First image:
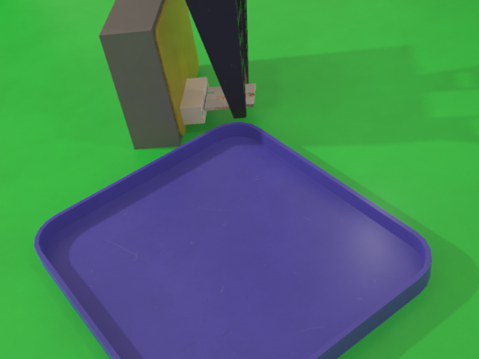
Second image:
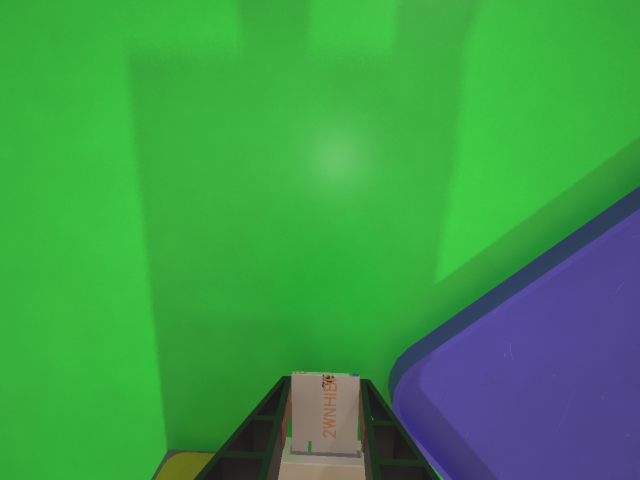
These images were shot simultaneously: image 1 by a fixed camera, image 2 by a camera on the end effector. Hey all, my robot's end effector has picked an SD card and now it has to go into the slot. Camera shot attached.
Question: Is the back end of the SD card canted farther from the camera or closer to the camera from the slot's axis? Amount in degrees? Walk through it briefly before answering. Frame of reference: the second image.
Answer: If it were straight, the SD card would be seen about 48° from end-on
It's seen about 48° from end-on
Its back end leans 48 - 48 = 0°
So: 0°
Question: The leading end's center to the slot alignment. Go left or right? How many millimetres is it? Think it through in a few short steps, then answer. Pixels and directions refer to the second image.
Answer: Leading end at [324, 450], slot at [325, 450]
Gap along the axis ≈ 0.2 mm
Pushed straight in, it lands at [324, 451]
Its miss has a component of 1.6 px left
Scale that way ≈ 2.68 px/mm
Offset = 1.6 / 2.68 = 0.6 mm
So: 0.6 mm right
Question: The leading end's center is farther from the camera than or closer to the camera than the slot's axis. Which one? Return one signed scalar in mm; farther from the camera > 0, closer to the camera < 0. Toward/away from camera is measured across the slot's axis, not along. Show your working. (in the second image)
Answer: The second image: leading end at [324, 450], slot at [325, 450]
The first image: leading end at [206, 98], slot at [206, 99]
Let g be the gap along the axis, d the offset away from the second image's camera, and s the offset to the right in the second image
s ≈ -0.6 mm
In the second image it looks 0.1 mm out along the axis: 0.74 g + 0.67 d = 0.1
In the first image it looks -0.4 mm across the axis (down is positive): 0.83 d + 0.56 s = -0.4
Solving: g = 0.2 mm, d = -0.1 mm
So: -0.1
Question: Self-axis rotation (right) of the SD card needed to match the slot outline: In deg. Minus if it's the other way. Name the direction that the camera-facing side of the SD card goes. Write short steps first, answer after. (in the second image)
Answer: Across its leading end, its midline runs from [292, 449] to [356, 452]
Matched to the slot, that would run from [292, 449] to [356, 452]
So it's rolled about 0°
So: 0
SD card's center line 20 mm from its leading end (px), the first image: [236, 96]
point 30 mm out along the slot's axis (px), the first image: [251, 95]
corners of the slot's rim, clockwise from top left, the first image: [207, 86], [208, 91], [204, 113], [203, 108]
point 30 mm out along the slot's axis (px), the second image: [327, 379]
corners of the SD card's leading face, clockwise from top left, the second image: [292, 447], [356, 449], [356, 454], [291, 451]
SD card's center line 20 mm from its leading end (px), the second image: [325, 403]
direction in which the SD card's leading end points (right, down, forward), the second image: [-0.01, 0.98, 0.22]
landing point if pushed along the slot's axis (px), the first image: [206, 98]
